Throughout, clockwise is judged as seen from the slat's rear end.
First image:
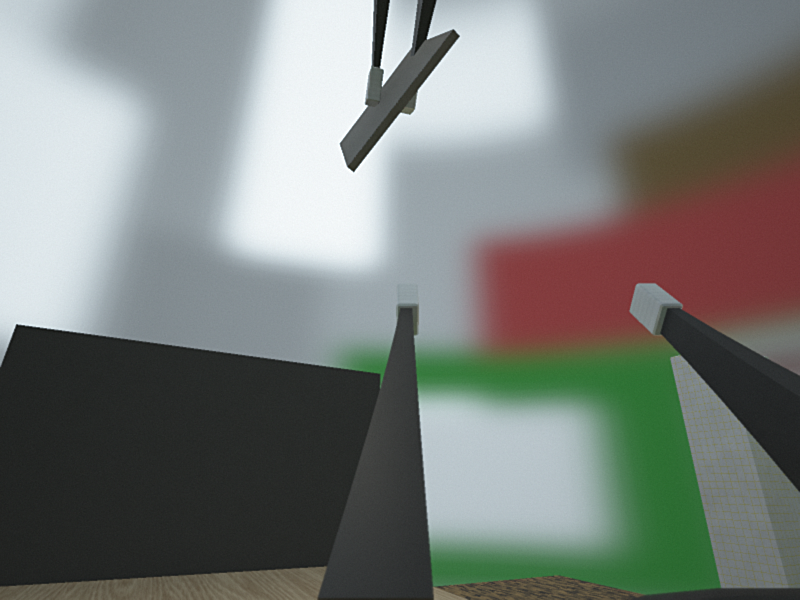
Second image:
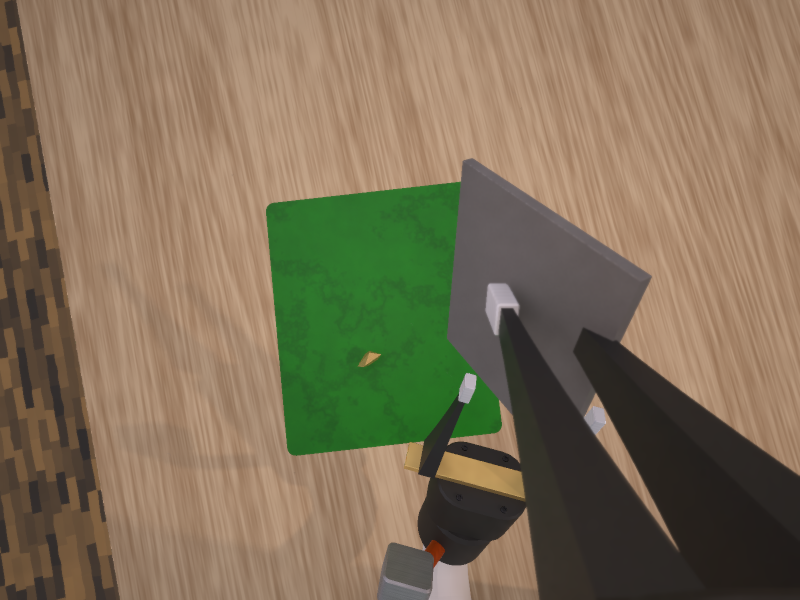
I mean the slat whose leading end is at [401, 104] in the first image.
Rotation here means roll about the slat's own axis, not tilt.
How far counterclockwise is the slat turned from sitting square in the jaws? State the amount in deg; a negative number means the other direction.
29
